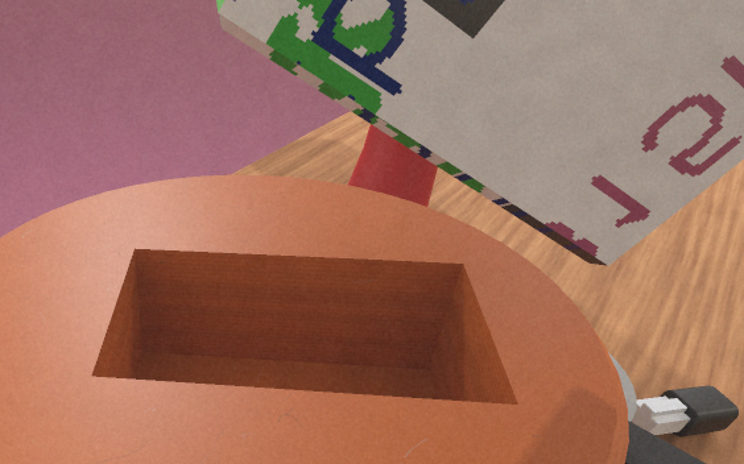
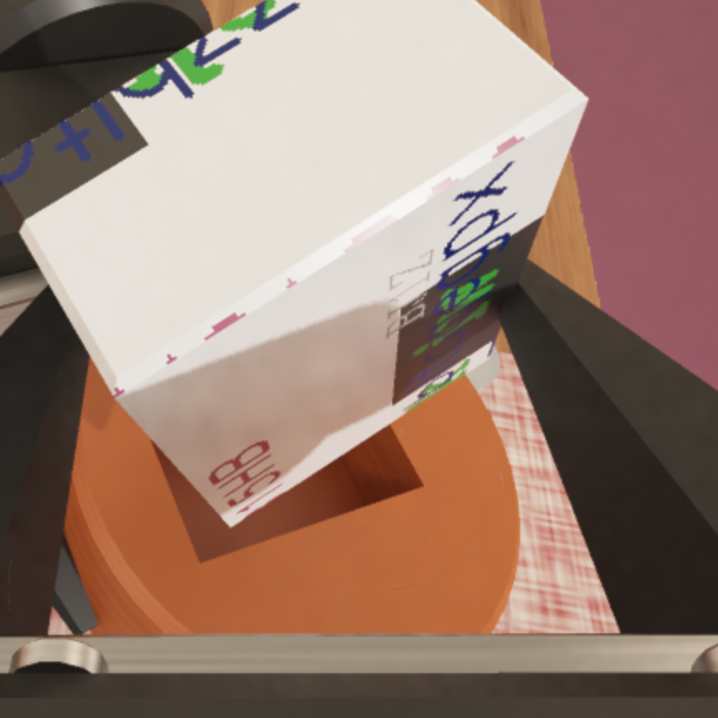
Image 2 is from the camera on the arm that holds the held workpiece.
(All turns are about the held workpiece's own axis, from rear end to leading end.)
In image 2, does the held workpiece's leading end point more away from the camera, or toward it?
away
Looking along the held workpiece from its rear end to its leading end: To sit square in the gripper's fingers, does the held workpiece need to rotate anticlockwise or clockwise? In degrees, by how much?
31° clockwise
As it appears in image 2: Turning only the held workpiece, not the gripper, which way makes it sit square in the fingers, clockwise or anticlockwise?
clockwise
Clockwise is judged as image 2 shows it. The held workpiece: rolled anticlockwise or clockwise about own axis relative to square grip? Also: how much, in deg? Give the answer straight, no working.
31° anticlockwise
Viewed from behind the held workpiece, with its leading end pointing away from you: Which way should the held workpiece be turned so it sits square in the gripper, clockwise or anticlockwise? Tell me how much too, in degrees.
31° clockwise
